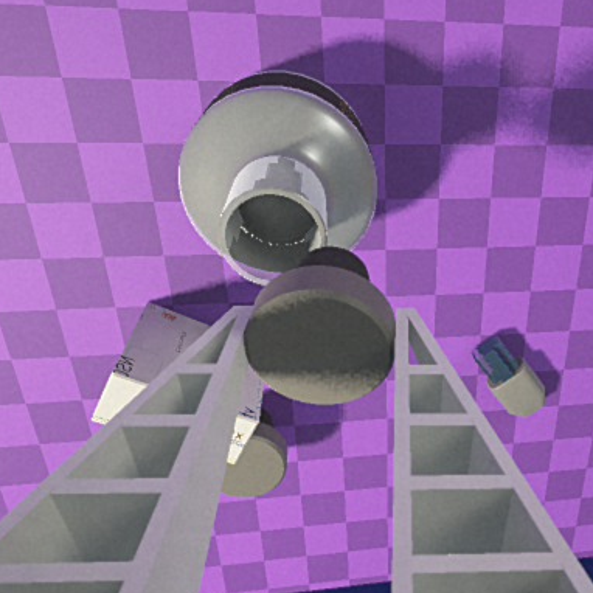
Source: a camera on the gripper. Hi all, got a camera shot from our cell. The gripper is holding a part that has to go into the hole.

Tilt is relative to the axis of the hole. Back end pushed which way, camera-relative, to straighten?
Toward the camera.
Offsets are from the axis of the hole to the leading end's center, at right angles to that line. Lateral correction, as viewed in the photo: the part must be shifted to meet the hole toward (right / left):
Left
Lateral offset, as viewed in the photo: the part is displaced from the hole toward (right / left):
Right
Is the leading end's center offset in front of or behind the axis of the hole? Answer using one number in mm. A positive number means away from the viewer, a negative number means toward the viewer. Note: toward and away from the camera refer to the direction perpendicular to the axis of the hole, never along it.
5.0
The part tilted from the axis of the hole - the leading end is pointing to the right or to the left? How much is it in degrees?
Right, 5.8°
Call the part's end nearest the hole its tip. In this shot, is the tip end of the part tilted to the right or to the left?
It's tilted to the right.
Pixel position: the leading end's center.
(332, 277)
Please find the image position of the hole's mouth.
(273, 239)
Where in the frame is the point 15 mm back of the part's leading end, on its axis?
(326, 318)
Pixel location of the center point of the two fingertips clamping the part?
(326, 316)
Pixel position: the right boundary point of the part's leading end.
(369, 281)
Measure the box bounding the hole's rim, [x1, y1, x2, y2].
[225, 194, 320, 280]
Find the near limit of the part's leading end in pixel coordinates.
(334, 246)
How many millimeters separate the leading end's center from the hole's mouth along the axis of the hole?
7.6 mm
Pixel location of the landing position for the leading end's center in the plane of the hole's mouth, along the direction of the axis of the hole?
(332, 264)
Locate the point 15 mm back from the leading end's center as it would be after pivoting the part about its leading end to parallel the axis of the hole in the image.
(334, 308)
